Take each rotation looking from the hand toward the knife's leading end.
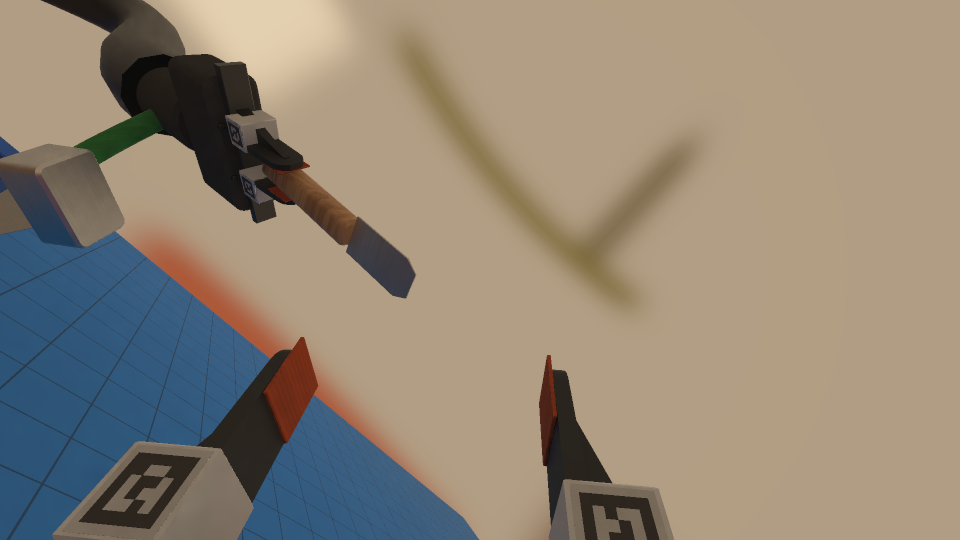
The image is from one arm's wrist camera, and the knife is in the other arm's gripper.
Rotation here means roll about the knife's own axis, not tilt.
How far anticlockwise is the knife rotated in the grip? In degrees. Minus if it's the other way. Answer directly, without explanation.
20
